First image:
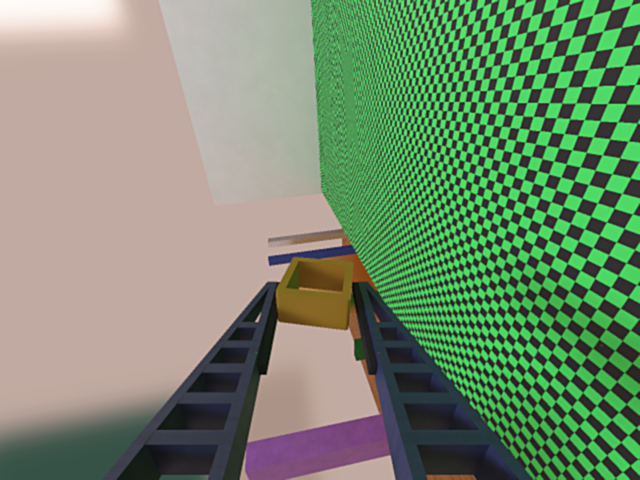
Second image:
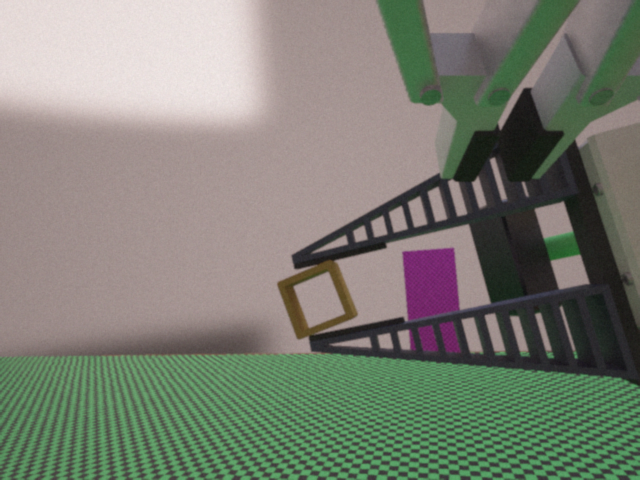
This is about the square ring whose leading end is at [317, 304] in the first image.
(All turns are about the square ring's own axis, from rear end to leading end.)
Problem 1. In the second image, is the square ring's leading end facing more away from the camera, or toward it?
Toward

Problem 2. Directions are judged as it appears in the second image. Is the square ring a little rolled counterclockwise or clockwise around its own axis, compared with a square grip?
Counterclockwise
